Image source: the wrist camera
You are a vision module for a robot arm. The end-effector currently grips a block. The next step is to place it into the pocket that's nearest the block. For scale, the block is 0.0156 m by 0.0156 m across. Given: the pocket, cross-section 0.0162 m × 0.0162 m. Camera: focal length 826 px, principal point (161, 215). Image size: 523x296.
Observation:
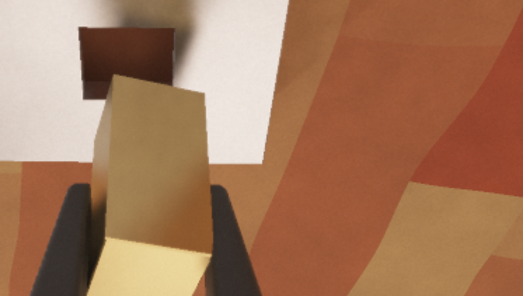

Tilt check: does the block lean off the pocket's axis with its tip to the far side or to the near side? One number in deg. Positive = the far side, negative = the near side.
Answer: 0
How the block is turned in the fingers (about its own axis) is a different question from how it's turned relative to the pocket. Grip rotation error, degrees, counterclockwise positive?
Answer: -14°
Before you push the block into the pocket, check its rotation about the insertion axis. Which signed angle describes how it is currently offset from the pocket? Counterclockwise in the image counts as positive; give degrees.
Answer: -14°
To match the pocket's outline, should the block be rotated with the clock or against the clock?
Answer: against
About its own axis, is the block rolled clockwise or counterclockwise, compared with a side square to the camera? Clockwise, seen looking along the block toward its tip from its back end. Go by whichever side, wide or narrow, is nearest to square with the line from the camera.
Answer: clockwise
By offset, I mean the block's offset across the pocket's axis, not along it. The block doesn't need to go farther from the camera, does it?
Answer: No, it doesn't.
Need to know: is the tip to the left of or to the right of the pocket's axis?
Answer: right
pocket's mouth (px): (127, 65)
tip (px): (147, 116)
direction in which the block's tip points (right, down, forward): [0.00, -0.77, 0.64]
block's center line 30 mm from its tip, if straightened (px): (146, 256)
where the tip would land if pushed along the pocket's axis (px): (148, 84)
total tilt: 0 degrees
